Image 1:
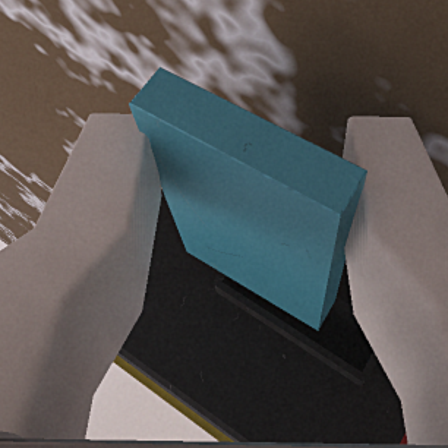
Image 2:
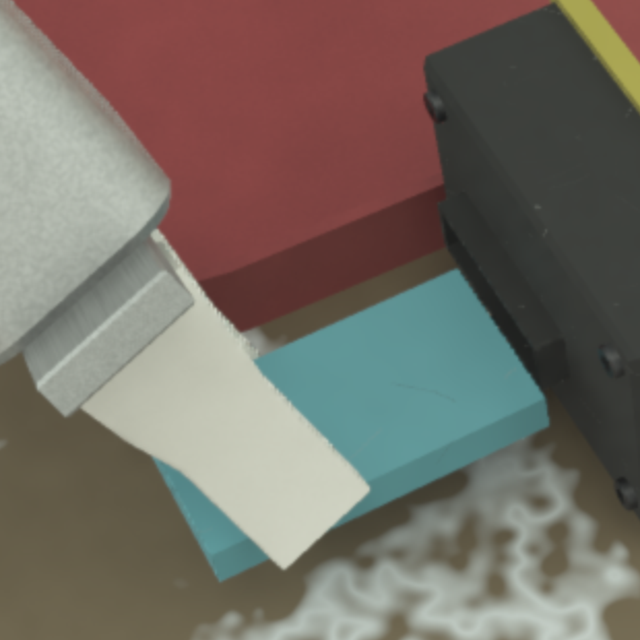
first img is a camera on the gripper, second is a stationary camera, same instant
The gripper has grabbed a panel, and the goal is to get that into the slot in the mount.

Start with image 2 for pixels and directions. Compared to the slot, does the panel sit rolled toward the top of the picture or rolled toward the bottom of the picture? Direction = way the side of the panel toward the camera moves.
up

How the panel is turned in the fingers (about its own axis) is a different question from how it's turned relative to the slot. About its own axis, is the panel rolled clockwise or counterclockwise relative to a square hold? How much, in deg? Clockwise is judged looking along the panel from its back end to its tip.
clockwise, 31°

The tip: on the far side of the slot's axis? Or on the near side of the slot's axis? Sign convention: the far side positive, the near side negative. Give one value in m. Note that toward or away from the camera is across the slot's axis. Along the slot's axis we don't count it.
-0.0056

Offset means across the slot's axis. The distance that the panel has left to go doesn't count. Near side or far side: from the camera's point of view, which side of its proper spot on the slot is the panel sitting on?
Near side
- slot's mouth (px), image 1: (300, 306)
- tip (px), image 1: (259, 275)
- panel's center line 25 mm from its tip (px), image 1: (253, 226)
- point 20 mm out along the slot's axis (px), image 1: (302, 274)
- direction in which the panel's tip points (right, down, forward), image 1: [0.06, 0.49, 0.87]
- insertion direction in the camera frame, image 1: [0.06, 0.49, 0.87]
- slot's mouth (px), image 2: (488, 295)
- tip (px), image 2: (503, 345)
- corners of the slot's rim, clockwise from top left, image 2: (441, 212), (532, 348), (537, 381), (447, 246)
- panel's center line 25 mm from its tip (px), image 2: (354, 414)
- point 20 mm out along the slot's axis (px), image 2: (371, 349)
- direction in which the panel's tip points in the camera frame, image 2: [0.86, -0.40, 0.31]
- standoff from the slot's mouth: 0.0024 m
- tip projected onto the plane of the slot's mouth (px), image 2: (517, 339)
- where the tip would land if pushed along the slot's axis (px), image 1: (259, 279)
